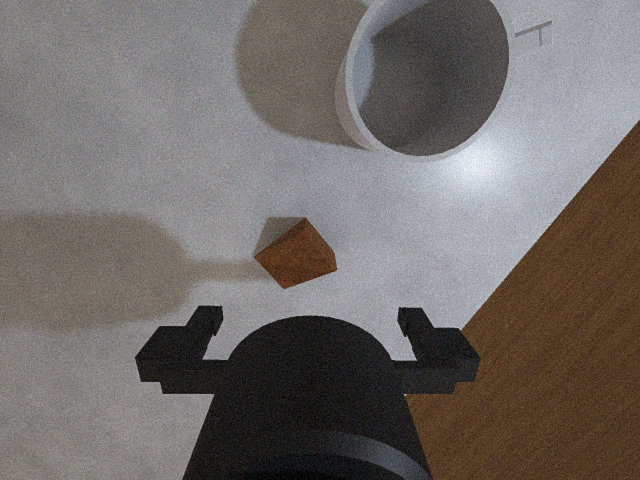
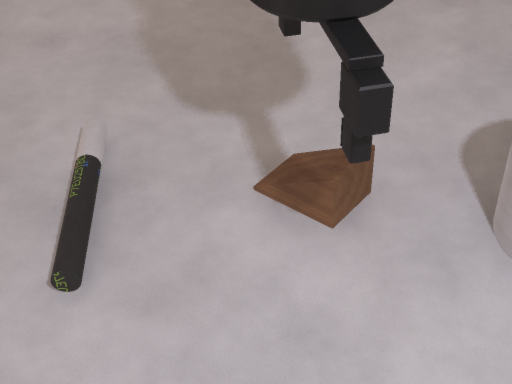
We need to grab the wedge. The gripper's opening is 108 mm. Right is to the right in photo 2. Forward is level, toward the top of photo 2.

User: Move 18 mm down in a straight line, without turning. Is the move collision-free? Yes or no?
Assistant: Yes
